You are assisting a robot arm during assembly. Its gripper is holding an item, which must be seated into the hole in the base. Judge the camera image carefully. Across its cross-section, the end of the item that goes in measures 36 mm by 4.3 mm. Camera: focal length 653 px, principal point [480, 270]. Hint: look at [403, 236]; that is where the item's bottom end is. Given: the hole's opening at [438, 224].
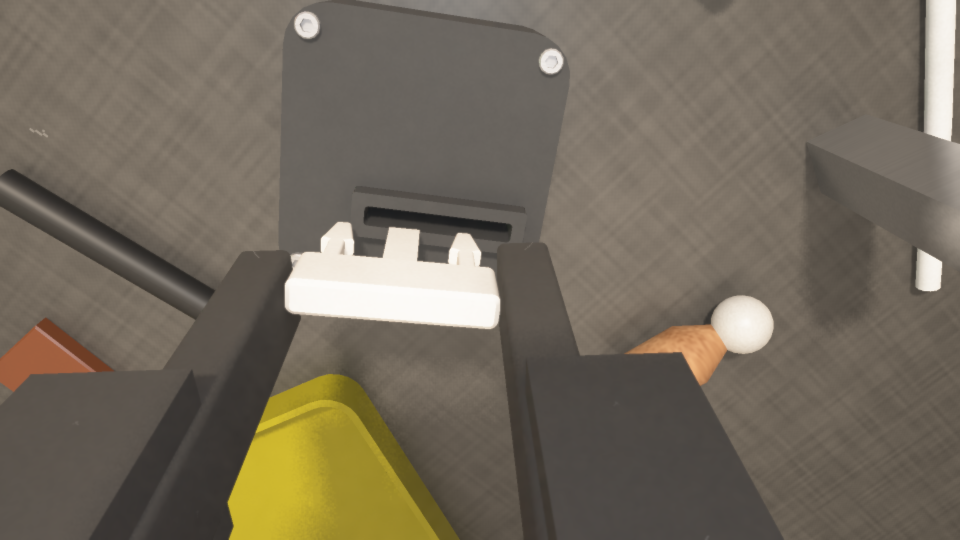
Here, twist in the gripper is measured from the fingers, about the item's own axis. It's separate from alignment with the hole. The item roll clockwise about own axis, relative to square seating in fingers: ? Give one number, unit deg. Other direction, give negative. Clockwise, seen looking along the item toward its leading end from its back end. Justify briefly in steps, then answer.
Across its leading end, its midline runs from [336, 230] to [470, 242]
Square in the fingers, that would run from [336, 238] to [470, 233]
So it's rolled about 8° clockwise
=> 8
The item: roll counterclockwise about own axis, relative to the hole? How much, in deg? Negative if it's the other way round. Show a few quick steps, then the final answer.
Across its leading end, its midline runs from [336, 230] to [470, 242]
Matched to the hole, that would run from [336, 228] to [470, 243]
So it's rolled about 1° counterclockwise
=> 1
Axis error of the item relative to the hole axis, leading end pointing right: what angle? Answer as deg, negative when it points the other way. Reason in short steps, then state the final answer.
Leading end at [403, 236]
30 mm back along its center line: [396, 285]
If it were straight, that would be at [394, 289]
The difference has a component of 2.3 px right
At about 5.04 px/mm, that's 2.3 / 5.04 = 0.5 mm
Its back end leans asin(0.5 / 30) = 1° that way, so its leading end points left
=> -1
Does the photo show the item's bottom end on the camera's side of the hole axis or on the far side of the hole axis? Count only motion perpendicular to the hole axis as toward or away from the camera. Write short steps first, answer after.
Leading end at [403, 236], hole at [438, 224]
Gap along the axis ≈ 4.7 mm
Pushed straight in, it lands at [405, 229]
Its miss has a component of 9.0 px away from the camera
Scale that way ≈ 3.78 px/mm
Offset = 9.0 / 3.78 = 2.4 mm
=> Far side
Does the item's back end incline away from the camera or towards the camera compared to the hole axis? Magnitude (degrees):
Towards, 2°
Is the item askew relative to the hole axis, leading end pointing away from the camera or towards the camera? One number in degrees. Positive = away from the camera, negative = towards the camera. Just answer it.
2
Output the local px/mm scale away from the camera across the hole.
3.8
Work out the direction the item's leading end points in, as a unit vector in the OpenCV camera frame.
[-0.06, -0.38, 0.92]
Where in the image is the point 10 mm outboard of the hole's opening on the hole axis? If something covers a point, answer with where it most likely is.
[437, 239]
